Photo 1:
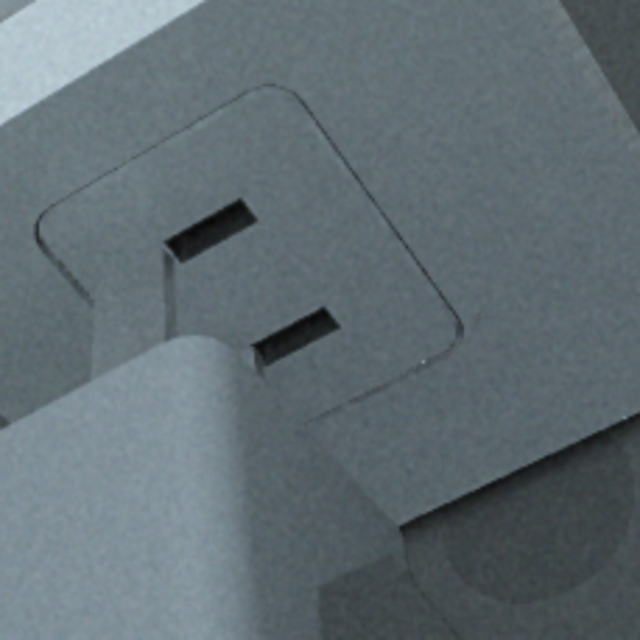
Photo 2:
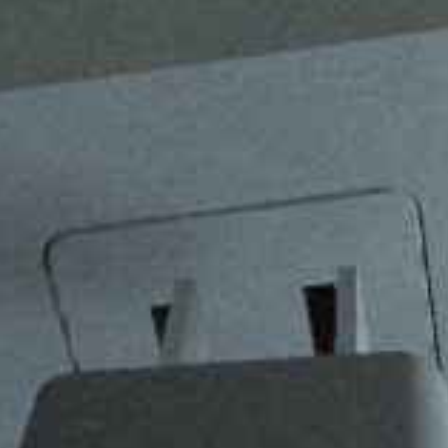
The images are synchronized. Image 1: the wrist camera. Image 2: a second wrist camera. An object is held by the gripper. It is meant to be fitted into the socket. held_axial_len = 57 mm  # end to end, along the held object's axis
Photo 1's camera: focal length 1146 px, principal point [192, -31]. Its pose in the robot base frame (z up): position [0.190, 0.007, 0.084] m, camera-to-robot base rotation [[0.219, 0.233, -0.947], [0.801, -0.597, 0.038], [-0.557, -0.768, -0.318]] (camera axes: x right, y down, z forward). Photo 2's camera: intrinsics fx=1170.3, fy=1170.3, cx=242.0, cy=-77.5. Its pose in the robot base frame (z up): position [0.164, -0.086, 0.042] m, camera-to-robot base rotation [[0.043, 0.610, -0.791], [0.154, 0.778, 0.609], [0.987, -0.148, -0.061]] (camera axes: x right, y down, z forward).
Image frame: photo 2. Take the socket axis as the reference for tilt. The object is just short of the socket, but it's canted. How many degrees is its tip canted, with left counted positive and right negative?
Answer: -5°
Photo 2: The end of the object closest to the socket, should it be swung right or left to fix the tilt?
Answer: It should be swung left.
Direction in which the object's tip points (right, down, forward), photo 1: [-0.04, -0.46, 0.89]
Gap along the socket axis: 3.2 mm
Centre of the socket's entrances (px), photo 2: [248, 330]
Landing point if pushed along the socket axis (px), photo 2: [271, 275]
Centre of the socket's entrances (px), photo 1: [253, 285]
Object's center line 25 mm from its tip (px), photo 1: [194, 620]
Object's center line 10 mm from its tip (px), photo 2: [262, 398]
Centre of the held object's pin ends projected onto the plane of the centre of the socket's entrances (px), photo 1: [181, 292]
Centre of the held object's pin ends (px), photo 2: [272, 301]
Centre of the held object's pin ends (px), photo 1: [181, 317]
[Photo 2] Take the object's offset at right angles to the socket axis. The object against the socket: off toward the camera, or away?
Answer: toward the camera
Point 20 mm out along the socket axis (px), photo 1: [268, 479]
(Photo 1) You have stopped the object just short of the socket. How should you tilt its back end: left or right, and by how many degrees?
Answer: Left, 2°
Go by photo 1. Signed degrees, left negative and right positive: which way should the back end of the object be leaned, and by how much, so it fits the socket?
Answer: -2°
